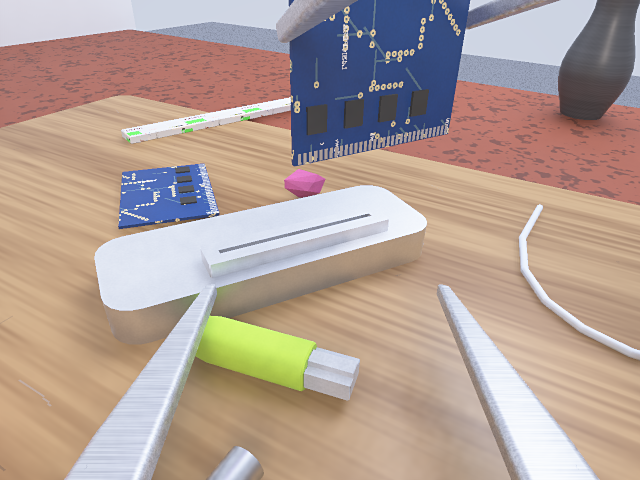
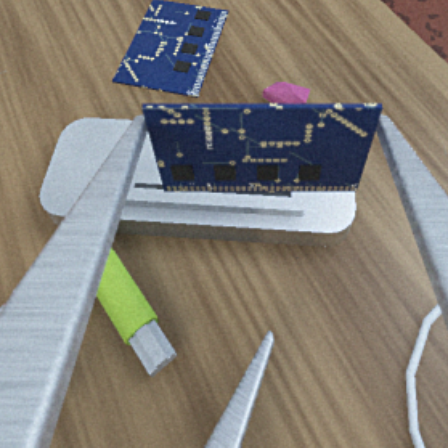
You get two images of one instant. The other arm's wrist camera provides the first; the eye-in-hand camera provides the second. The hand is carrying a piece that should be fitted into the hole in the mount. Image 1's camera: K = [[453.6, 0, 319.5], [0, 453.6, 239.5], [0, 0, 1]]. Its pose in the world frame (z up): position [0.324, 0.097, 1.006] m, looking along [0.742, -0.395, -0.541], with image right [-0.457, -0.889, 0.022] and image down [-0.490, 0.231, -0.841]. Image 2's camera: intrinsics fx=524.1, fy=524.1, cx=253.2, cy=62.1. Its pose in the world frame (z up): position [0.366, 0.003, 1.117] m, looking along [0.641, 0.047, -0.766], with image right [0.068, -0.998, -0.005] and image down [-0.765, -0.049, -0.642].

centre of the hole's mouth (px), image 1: x=300, y=231
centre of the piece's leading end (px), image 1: x=377, y=148
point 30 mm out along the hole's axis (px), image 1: x=300, y=164
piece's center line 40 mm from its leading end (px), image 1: x=387, y=24
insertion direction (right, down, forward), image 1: [-0.02, 0.84, 0.54]
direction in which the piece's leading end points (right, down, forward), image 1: [-0.01, 0.85, 0.52]
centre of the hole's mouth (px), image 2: x=212, y=189
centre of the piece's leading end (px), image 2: x=260, y=189
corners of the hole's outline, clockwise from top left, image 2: x=136, y=182, x=290, y=192, x=289, y=197, x=135, y=187
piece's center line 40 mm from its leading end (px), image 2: x=261, y=125
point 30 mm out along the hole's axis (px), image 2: x=207, y=154
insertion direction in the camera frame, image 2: [0.00, 0.64, 0.77]
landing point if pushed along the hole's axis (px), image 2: x=260, y=233
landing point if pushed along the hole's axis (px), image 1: x=368, y=240
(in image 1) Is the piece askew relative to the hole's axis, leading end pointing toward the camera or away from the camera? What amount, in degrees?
toward, 1°
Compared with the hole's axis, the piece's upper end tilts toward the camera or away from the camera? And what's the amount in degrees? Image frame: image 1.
away, 1°
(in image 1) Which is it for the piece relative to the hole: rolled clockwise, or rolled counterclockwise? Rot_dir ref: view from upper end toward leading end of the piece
counterclockwise
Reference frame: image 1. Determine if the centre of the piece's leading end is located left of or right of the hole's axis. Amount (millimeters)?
right, 27.8 mm
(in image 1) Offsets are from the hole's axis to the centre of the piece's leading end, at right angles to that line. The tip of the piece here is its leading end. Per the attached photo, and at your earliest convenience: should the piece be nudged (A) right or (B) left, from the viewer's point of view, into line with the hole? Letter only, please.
B
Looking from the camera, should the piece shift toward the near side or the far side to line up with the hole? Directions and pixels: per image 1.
Far side
